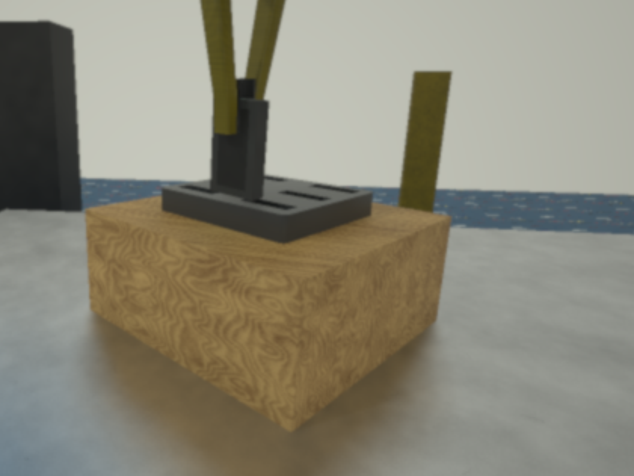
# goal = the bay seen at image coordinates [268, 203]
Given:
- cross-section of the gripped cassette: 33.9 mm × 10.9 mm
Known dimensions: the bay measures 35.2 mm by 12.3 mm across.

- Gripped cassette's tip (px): (235, 194)
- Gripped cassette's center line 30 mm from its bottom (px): (238, 146)
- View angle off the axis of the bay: 78°
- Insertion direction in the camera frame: [-0.01, 0.97, 0.25]
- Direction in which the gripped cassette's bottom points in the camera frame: [-0.02, 0.96, 0.29]
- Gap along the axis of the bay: 4 mm
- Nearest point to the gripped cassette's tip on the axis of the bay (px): (268, 197)
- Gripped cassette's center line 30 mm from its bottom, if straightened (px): (237, 145)
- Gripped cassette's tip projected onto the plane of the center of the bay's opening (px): (235, 200)
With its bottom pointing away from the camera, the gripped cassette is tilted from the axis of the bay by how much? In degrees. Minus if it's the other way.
3
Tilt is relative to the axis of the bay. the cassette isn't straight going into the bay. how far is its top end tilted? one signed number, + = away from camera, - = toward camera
-3°
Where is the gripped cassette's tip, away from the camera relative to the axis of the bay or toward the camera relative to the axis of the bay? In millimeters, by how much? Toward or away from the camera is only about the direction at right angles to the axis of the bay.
Unclear from this view: somewhere between 4 mm toward and 14 mm away. I'd look again from closer, or from another side.
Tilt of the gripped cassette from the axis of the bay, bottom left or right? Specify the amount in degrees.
Left, 1°
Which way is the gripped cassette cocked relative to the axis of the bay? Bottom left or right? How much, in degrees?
Left, 1°
